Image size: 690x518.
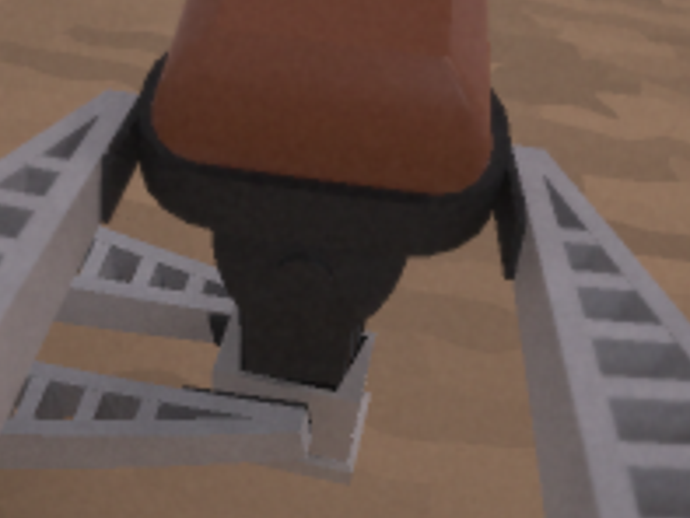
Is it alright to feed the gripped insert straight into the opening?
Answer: No. Roll the gripped insert 6° clockwise, as seen from its tail end. Then guide it straight in.
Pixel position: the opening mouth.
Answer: (296, 351)
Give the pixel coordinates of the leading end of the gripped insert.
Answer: (296, 350)
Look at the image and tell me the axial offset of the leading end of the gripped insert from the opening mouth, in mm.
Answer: 0.2
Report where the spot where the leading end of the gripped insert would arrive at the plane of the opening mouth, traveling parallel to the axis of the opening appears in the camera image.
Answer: (296, 351)
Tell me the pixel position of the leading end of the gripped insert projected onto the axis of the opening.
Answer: (296, 350)
